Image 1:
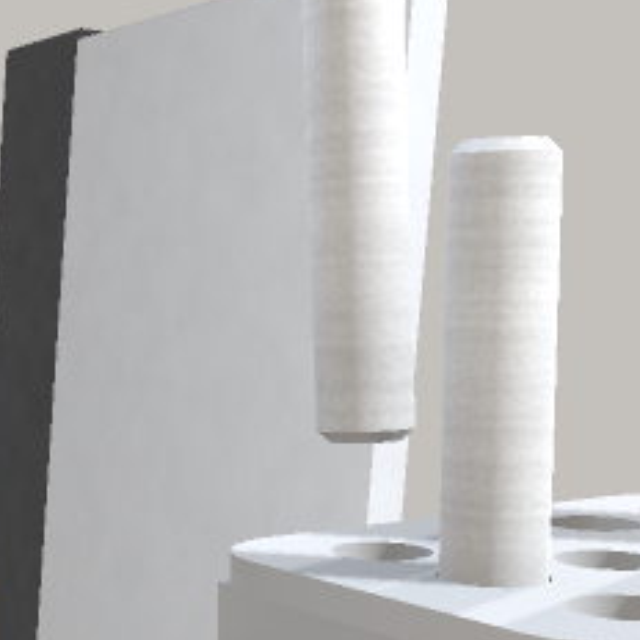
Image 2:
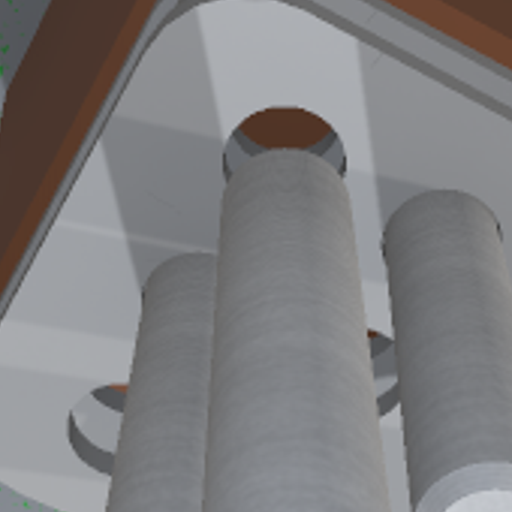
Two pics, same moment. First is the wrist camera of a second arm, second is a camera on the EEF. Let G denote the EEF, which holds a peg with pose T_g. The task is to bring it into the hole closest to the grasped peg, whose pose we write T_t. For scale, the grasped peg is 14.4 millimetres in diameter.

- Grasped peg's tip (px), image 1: (365, 440)
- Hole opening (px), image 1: (380, 550)
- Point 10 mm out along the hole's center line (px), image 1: (381, 484)
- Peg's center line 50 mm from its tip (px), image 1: (355, 101)
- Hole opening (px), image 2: (284, 163)
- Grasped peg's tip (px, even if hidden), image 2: (285, 203)
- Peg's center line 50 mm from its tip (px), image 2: (293, 435)
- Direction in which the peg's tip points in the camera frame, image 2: [-0.02, -0.44, 0.90]
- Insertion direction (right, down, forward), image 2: [0.00, -0.49, 0.87]
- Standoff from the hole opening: 16.5 mm
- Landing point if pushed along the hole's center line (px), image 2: (286, 143)
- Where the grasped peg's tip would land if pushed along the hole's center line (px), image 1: (364, 549)
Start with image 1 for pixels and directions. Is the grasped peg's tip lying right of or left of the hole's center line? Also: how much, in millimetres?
Left, 2.4 mm
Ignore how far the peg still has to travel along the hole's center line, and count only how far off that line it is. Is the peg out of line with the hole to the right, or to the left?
left
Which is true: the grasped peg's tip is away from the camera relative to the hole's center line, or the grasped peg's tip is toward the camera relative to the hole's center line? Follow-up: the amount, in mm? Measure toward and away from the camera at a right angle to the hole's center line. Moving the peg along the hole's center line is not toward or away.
Away, 1.2 mm
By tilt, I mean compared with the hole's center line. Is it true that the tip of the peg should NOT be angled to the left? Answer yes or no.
no
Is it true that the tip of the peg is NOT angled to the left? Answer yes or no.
yes
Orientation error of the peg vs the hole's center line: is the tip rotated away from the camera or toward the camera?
Toward
